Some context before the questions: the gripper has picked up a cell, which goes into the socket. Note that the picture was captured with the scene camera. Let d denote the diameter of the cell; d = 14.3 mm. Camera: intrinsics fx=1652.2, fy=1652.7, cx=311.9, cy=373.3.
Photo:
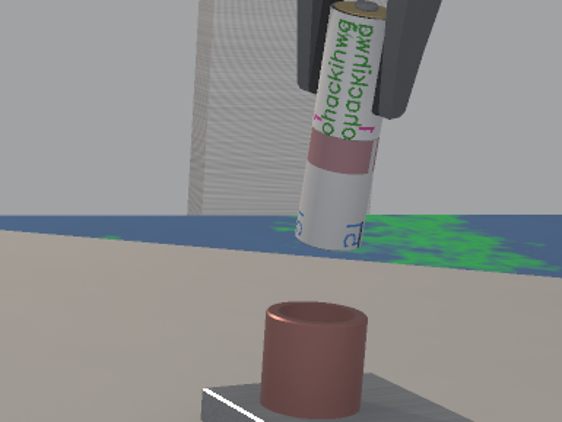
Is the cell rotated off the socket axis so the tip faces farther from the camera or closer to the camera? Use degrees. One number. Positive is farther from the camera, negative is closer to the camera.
+8.4

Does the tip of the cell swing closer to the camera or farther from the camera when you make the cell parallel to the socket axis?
closer
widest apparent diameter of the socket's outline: 78 px
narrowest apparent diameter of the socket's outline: 18 px
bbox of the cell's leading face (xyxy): [295, 228, 360, 252]

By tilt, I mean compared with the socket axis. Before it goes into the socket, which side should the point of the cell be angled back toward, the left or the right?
It should be angled back toward the right.
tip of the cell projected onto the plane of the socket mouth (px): (323, 295)
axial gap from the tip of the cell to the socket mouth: 12.1 mm

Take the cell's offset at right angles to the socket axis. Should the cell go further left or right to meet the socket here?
left

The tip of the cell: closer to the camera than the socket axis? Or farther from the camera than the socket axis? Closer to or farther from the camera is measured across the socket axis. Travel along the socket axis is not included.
farther

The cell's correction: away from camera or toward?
Toward the camera.
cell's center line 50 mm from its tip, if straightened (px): (346, 2)
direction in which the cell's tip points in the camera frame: [-0.15, 0.90, 0.40]
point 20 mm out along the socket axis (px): (324, 217)
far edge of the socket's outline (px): (317, 304)
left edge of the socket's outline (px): (278, 309)
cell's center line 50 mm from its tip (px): (366, 9)
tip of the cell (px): (327, 240)
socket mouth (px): (317, 312)
